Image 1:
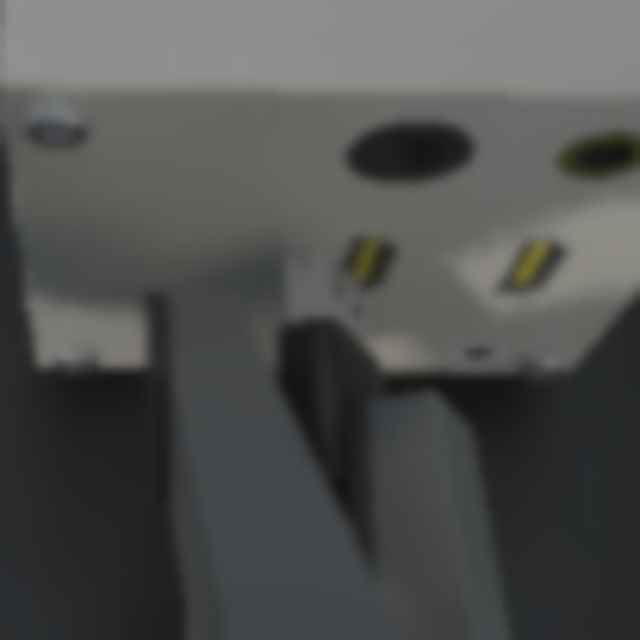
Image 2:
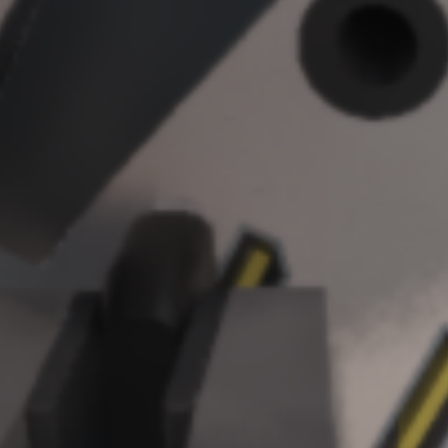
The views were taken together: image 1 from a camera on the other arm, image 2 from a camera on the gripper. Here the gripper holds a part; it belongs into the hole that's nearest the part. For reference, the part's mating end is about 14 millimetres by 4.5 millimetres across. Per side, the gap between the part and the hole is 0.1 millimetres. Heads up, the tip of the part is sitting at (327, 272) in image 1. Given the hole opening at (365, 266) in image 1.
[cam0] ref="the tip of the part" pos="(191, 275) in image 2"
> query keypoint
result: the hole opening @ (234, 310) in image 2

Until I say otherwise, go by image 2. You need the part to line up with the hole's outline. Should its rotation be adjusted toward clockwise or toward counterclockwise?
It should be adjusted toward clockwise.
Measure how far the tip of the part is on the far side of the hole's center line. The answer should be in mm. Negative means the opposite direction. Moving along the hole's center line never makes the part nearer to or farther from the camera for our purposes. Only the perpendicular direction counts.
-3
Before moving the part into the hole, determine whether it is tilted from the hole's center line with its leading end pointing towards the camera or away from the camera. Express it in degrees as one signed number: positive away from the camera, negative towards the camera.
0
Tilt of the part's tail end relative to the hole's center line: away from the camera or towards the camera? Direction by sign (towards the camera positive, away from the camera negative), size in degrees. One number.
0
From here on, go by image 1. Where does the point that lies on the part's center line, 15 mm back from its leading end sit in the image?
(333, 395)
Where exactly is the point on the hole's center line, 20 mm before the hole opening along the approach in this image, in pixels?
(375, 431)
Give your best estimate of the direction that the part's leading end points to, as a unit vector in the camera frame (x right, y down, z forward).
[0.02, -0.92, 0.39]
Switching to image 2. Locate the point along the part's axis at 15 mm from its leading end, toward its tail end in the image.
(165, 346)
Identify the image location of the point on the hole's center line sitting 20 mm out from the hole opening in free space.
(204, 413)
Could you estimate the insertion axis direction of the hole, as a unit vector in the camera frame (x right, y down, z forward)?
[0.01, -0.40, 0.92]
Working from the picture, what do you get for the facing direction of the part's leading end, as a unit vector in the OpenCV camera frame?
[0.01, -0.39, 0.92]
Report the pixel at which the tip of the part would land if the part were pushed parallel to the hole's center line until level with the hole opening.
(194, 267)
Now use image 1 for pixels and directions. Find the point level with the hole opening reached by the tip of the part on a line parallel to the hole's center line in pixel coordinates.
(327, 258)
